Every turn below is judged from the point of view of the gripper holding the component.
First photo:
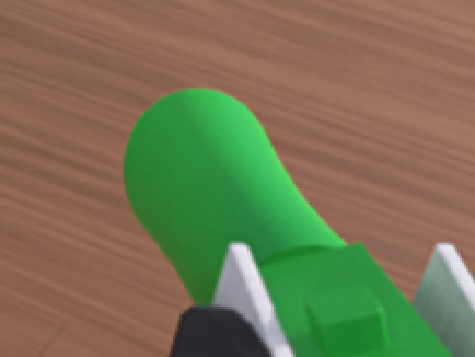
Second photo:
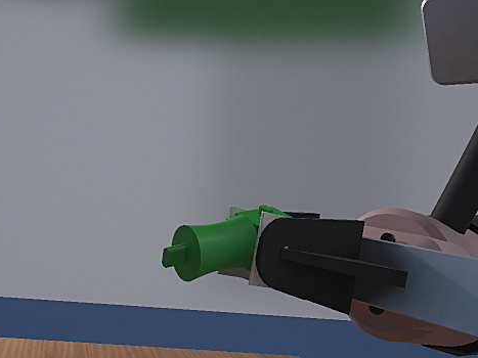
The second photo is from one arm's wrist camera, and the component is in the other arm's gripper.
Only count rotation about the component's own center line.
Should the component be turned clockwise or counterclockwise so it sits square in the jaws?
clockwise
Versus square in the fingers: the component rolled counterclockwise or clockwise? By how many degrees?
counterclockwise, 15.8 degrees
